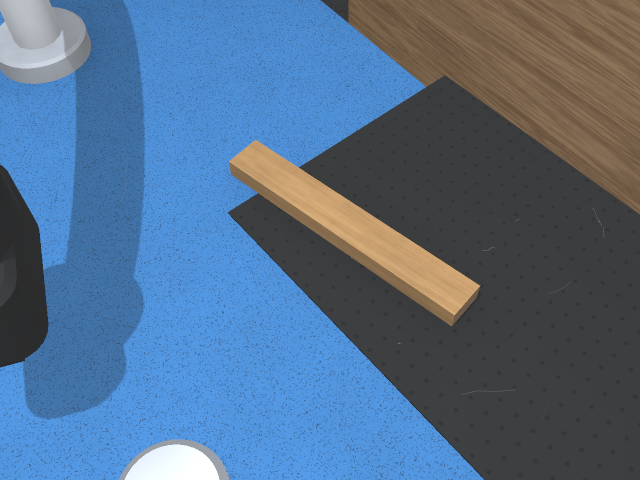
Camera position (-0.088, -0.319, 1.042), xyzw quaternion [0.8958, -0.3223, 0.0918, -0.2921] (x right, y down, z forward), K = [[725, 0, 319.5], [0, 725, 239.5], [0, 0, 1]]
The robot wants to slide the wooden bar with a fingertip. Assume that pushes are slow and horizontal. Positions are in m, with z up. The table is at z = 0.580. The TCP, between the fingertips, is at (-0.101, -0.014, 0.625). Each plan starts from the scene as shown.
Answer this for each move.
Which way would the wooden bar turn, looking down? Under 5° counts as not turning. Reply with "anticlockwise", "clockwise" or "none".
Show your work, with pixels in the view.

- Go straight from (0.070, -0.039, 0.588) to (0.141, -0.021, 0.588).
Center of mass: (345, 225)
Path: (263, 249) to (319, 189)
Looking along the push, its line passes 0.038 m left of the center of mass.
Pushing on the left turns it clockwise.
Answer: clockwise

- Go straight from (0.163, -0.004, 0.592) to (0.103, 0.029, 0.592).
Center of mass: (345, 225)
Path: (327, 161) to (245, 174)
Looking along the push, its line passes 0.065 m right of the center of mass.
Pushing on the right turns it counterclockwise.
Answer: anticlockwise

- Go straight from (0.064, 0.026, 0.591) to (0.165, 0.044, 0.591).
Center of mass: (345, 225)
Path: (208, 201) to (293, 129)
Looking along the push, its line passes 0.099 m left of the center of mass.
Pushing on the left turns it clockwise.
Answer: clockwise

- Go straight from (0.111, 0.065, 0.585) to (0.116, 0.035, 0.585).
Center of mass: (345, 225)
Path: (229, 150) to (255, 167)
The line of the push goes through the center of mass.
That leaves almost no lever to turn it.
Answer: none

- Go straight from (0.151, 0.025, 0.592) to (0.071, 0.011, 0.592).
Center of mass: (345, 225)
Path: (294, 148) to (225, 206)
Looking along the push, its line passes 0.083 m right of the center of mass.
Pushing on the right turns it counterclockwise.
Answer: anticlockwise

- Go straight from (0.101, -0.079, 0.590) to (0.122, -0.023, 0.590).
Center of mass: (345, 225)
Path: (326, 259) to (302, 201)
Looking along the push, its line passes 0.025 m left of the center of mass.
Pushing on the left turns it clockwise.
Answer: clockwise
